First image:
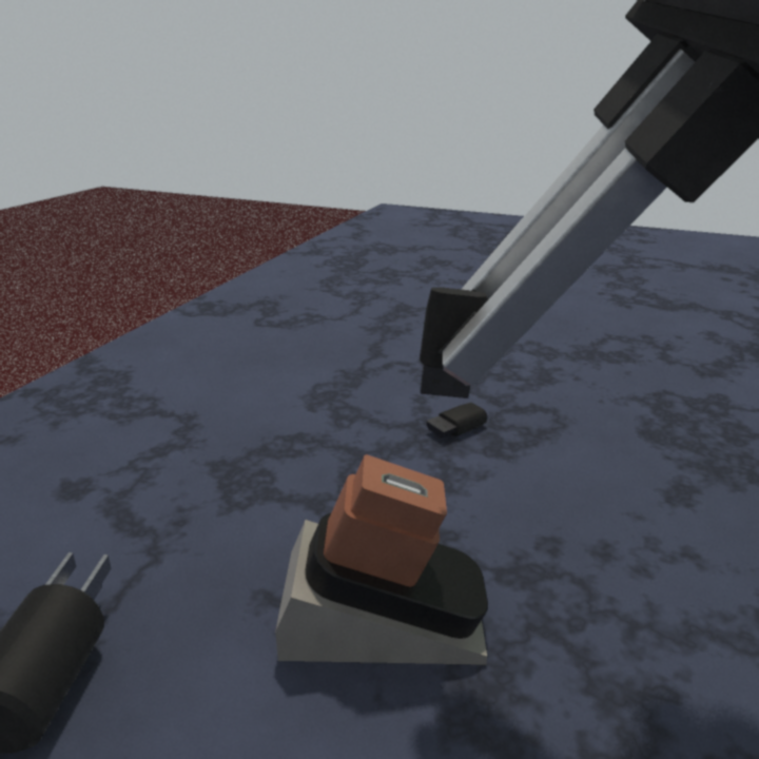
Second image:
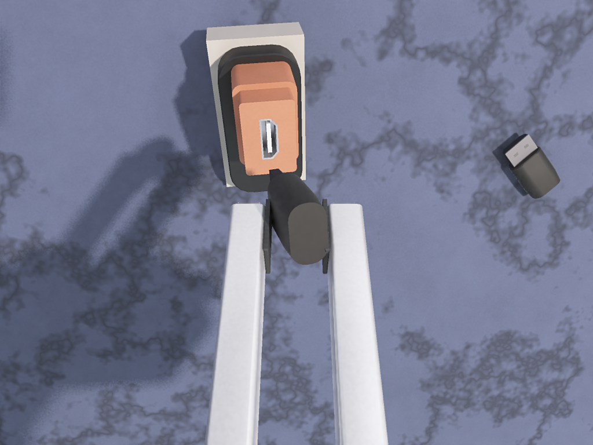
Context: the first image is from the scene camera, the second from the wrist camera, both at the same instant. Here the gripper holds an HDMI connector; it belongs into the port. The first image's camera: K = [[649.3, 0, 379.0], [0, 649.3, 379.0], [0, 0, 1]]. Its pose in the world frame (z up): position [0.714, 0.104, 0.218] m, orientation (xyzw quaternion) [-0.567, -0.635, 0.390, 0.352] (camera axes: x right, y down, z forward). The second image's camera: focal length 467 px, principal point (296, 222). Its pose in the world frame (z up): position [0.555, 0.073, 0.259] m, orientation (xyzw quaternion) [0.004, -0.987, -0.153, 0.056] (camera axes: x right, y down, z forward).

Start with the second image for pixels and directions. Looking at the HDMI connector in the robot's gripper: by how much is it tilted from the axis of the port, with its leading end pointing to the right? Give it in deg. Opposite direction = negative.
-10
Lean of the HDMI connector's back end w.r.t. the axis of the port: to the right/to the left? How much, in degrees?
10 degrees right
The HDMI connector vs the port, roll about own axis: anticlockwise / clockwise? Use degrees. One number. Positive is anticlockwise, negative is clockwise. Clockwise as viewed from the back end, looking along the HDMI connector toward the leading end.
0
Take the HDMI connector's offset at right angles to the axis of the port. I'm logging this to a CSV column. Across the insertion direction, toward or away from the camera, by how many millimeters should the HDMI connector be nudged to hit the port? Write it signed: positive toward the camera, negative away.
-1.8
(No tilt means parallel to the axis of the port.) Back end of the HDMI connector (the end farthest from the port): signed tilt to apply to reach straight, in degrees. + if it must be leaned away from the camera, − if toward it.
15°
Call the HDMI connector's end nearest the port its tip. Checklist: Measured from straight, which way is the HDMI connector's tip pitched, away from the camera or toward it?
The tip is pitched 15° away from the camera.
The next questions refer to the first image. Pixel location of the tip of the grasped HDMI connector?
(443, 393)
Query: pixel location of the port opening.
(404, 484)
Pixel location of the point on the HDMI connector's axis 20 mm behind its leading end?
(453, 327)
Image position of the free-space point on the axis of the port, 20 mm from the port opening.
(430, 433)
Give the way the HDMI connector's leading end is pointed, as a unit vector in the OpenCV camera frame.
[-0.11, 0.94, 0.31]
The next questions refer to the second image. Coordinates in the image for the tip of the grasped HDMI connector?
(278, 191)
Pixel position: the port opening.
(269, 139)
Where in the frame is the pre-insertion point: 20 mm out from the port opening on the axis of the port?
(274, 170)
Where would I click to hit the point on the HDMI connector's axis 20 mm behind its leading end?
(297, 217)
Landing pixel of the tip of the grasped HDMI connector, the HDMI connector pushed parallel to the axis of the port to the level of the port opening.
(269, 134)
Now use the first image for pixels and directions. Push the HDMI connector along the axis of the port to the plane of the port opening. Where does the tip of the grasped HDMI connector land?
(399, 482)
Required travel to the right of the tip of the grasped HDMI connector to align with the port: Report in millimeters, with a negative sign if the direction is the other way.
1.7
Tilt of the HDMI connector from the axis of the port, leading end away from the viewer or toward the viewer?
Toward
